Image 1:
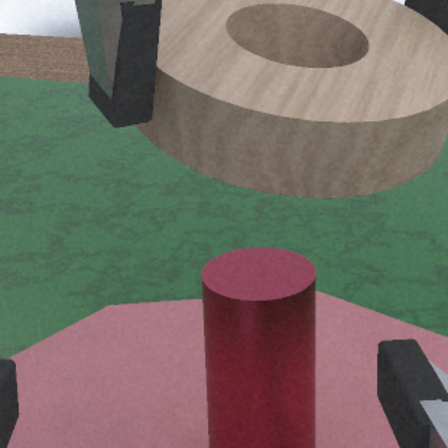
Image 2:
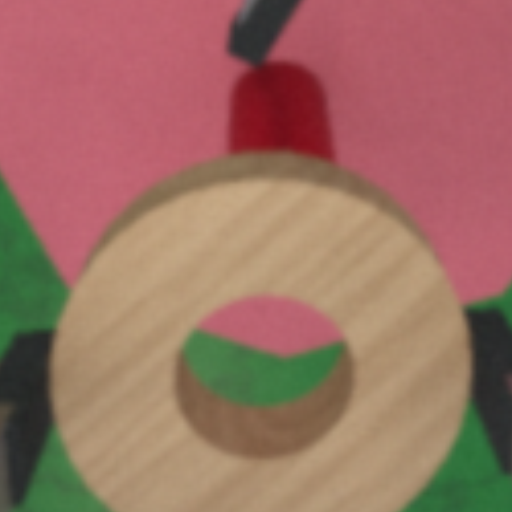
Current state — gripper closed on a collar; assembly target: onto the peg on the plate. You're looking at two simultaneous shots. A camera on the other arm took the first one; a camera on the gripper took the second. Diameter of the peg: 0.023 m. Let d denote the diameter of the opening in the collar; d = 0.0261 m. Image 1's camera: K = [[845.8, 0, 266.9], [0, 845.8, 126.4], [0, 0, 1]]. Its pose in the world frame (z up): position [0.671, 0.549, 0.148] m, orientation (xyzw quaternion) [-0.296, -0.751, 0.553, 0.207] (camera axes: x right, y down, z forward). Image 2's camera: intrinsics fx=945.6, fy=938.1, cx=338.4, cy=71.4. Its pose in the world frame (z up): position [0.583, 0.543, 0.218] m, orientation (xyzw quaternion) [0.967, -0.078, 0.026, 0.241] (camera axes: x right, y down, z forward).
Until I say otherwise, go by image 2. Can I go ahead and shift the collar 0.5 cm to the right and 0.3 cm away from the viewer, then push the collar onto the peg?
No. Tilt the collar's rear end 16° away from the viewer, pivoting on its leading end. Then make that move, and push it straight on.
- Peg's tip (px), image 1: (258, 272)
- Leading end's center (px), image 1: (285, 102)
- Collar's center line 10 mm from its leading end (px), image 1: (293, 55)
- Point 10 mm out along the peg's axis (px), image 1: (257, 226)
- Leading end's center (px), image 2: (263, 332)
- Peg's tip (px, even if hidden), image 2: (285, 215)
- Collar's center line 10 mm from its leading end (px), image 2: (264, 363)
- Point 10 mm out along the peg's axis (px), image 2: (287, 247)
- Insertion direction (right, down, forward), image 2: [-0.09, -0.46, 0.88]
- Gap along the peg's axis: 3.5 cm
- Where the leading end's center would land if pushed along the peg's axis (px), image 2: (260, 203)
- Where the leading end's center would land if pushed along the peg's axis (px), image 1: (287, 271)
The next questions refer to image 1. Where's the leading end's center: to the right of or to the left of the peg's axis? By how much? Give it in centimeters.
Right, 0.6 cm
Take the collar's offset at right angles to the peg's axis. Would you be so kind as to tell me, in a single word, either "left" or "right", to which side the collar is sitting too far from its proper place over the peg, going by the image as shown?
right
